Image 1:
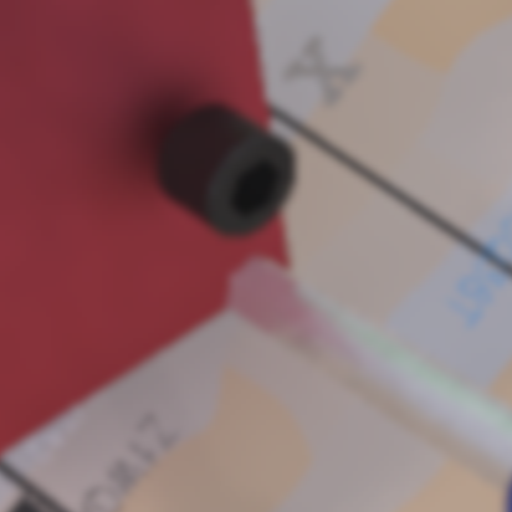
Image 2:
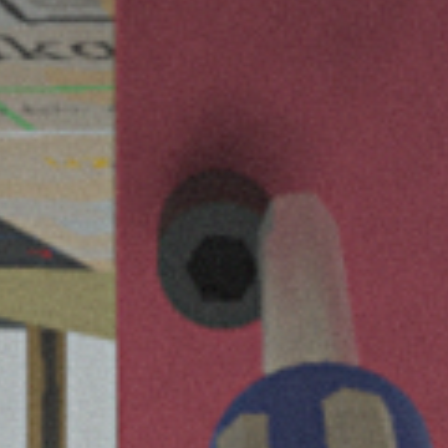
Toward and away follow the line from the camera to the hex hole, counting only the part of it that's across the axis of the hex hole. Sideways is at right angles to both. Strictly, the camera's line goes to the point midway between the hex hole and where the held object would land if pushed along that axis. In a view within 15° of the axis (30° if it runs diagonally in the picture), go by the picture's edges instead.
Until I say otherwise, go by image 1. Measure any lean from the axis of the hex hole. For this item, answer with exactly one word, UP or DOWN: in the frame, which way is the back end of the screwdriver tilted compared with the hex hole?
UP
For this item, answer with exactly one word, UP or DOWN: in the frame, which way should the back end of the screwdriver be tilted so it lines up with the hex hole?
DOWN
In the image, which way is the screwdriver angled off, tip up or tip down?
Tip down
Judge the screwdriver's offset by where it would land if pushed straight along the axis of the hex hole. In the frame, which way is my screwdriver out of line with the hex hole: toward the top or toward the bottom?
bottom
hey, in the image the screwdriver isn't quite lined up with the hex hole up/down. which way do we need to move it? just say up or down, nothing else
up
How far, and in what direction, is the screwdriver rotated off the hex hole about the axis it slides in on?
12 degrees counterclockwise
